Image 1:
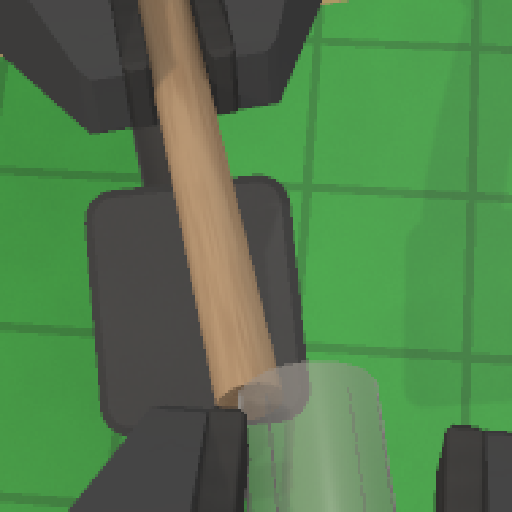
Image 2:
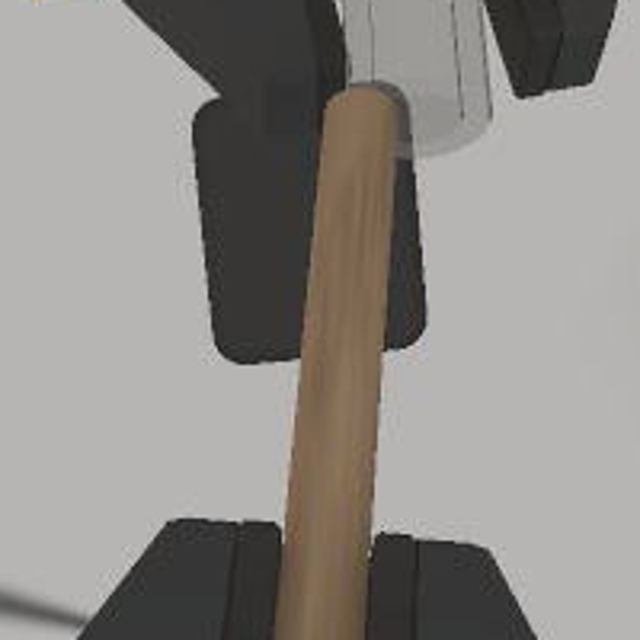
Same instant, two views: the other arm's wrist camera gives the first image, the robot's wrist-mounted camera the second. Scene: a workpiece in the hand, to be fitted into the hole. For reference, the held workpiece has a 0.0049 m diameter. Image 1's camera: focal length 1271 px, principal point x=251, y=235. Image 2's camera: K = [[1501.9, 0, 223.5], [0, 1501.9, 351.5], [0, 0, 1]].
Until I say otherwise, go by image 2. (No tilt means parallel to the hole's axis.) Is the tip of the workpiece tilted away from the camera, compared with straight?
Yes

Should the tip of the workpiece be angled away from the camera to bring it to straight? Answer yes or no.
no

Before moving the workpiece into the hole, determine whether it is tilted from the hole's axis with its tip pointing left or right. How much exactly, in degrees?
6 degrees right

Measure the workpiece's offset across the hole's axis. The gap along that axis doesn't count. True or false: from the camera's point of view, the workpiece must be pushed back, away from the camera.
True

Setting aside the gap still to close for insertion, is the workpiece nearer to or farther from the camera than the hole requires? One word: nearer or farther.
nearer
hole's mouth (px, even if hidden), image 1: x=307, y=394
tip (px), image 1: x=250, y=402
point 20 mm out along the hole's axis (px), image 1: x=282, y=166
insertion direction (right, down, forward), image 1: [0.08, 0.83, -0.55]
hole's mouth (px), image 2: x=419, y=119
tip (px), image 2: x=361, y=112
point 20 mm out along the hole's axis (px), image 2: x=439, y=386
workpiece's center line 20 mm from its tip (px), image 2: x=341, y=367
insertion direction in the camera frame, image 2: [0.00, -0.90, 0.44]
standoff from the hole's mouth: 0.7 mm
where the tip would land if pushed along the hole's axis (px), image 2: x=361, y=103
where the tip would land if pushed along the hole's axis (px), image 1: x=251, y=411

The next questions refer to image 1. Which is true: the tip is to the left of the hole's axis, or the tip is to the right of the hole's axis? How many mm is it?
4.1 mm left

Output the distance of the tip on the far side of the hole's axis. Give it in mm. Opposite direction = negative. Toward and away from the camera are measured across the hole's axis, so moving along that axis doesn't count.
1.9
